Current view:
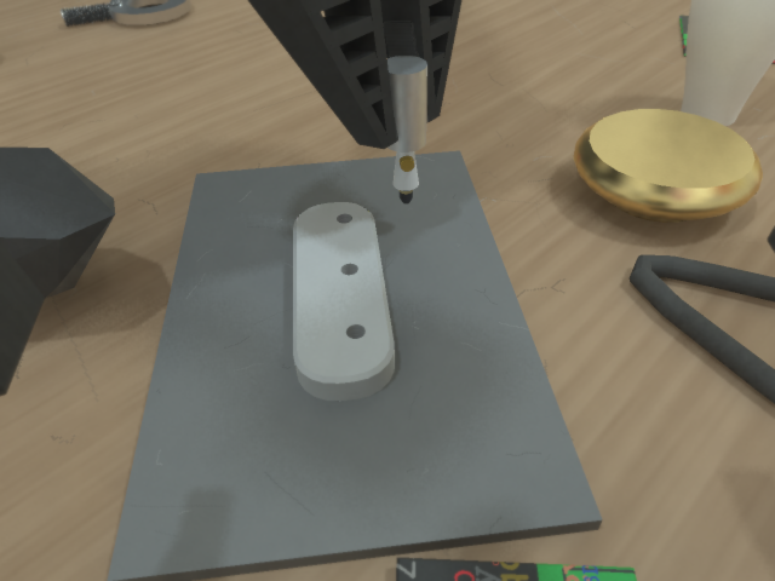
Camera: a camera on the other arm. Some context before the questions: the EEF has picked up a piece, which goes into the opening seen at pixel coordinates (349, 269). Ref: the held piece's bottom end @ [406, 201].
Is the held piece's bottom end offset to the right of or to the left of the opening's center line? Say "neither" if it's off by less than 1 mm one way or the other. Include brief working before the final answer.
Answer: Tip at [406, 201], opening at [349, 269]
Gap along the axis ≈ 1.7 mm
Pushed straight in, it lands at [406, 206]
Its miss has a component of 59.8 px to the right
Scale that way ≈ 3.47 px/mm
Offset = 59.8 / 3.47 = 17.2 mm
Final answer: Right
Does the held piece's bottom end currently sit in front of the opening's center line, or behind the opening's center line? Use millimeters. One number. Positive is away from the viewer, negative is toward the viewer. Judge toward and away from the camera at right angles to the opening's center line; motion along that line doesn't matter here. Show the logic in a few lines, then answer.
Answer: Tip at [406, 201], opening at [349, 269]
Gap along the axis ≈ 1.7 mm
Pushed straight in, it lands at [406, 206]
Its miss has a component of 59.7 px away from the viewer
Scale that way ≈ 2.15 px/mm
Offset = 59.7 / 2.15 = 27.8 mm
Final answer: +27.8
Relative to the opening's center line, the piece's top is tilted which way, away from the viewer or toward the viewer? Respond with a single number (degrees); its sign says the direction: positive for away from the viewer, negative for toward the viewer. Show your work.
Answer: If it were straight, the piece would be seen about 55° from end-on
It's seen about 55° from end-on
Its top leans 55 - 55 = 0°
Final answer: 0
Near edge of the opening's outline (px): [349, 275]
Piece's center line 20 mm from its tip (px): [405, 143]
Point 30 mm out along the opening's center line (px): [340, 174]
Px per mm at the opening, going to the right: 3.7
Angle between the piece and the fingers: 12 deg
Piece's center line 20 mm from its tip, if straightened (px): [405, 143]
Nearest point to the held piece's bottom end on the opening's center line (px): [349, 264]
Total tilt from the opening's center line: 0 deg
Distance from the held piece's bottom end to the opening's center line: 32.7 mm
